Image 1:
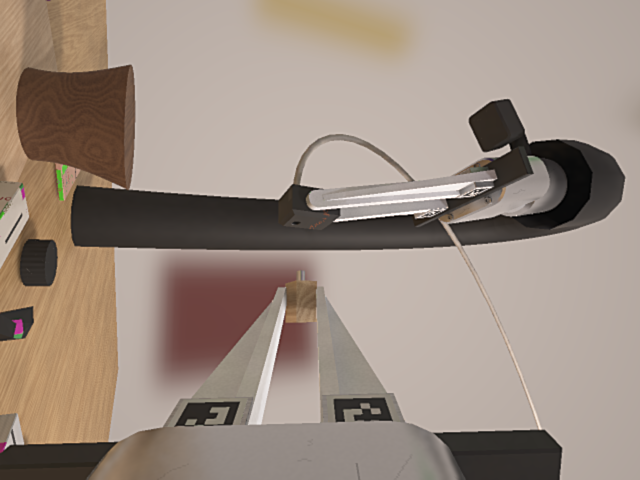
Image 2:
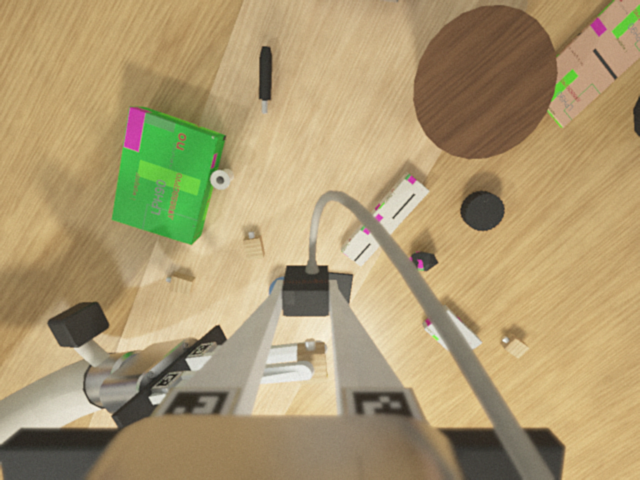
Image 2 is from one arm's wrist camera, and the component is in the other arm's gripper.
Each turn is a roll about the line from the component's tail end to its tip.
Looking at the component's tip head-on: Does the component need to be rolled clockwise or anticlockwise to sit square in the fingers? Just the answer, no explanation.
clockwise

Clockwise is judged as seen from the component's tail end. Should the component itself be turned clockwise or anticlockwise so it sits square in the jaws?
anticlockwise

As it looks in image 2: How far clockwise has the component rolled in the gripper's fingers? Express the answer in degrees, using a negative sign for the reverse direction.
-24

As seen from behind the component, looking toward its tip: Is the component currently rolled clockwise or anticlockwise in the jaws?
clockwise
